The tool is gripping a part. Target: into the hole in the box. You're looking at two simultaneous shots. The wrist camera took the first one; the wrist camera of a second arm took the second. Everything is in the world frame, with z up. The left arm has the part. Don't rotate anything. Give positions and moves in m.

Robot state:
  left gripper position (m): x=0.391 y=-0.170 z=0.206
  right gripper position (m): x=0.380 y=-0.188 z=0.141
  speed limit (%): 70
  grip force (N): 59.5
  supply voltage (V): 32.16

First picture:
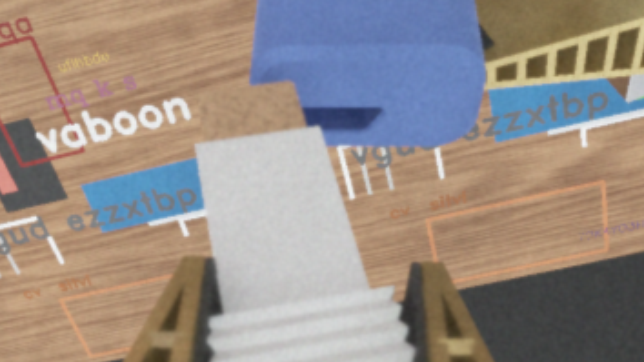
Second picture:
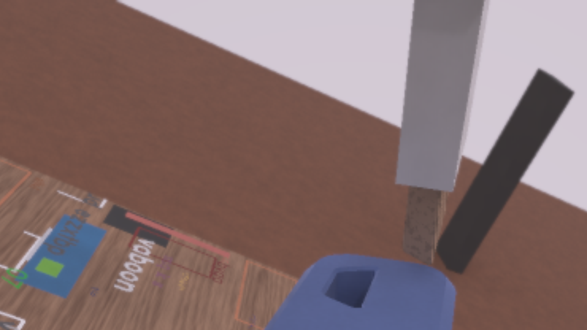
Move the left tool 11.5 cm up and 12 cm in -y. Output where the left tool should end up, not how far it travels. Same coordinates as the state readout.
x=0.391 y=-0.290 z=0.321

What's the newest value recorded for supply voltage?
32.16 V
